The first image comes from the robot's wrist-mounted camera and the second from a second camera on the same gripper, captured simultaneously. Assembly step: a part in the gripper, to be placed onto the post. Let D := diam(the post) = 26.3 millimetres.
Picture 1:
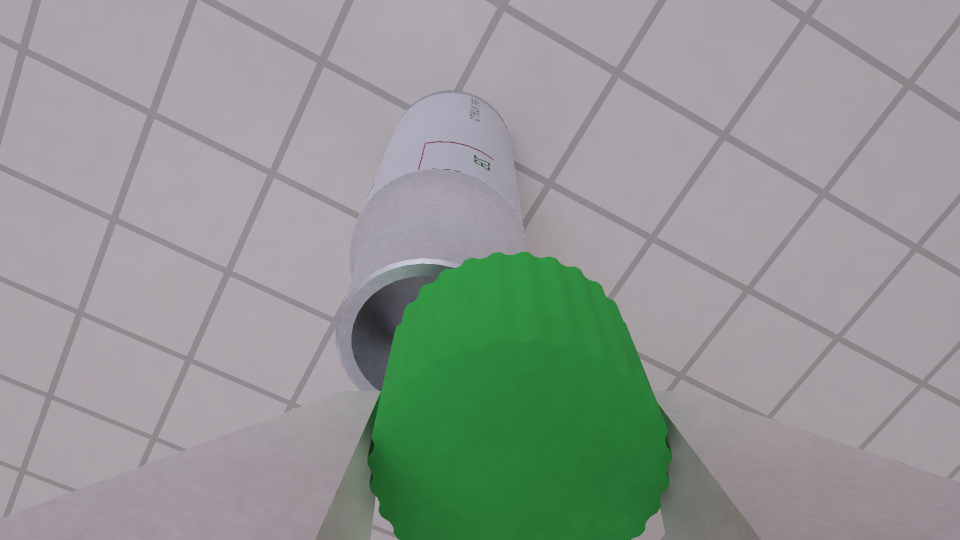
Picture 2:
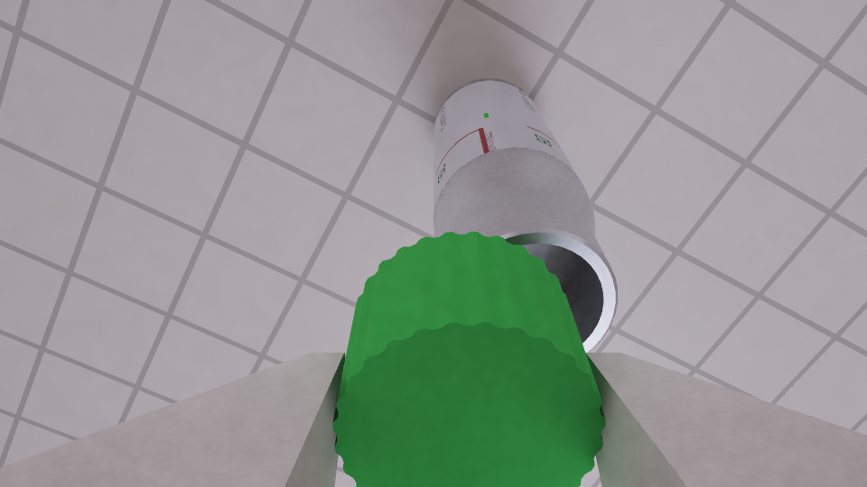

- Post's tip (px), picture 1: (427, 344)
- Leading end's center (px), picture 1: (510, 362)
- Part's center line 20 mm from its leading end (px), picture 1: (518, 455)
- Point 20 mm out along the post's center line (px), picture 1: (416, 431)
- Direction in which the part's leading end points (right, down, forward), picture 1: [0.00, -0.40, 0.92]
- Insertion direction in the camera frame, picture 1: [0.00, -0.42, 0.91]
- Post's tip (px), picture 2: (534, 305)
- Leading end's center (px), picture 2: (461, 328)
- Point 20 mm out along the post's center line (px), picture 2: (555, 384)
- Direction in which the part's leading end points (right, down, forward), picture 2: [0.00, -0.45, 0.90]
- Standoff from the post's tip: 5.7 mm
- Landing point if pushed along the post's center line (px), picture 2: (460, 309)
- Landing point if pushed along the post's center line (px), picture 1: (509, 340)

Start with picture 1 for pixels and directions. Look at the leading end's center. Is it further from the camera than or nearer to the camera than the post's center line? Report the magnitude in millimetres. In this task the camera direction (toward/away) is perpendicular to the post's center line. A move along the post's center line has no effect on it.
Nearer, 0.9 mm

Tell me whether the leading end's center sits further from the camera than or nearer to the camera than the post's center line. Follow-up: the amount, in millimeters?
Nearer, 0.9 mm

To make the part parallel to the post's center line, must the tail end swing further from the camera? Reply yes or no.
Yes

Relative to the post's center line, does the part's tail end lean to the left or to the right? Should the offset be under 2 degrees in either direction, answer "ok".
ok
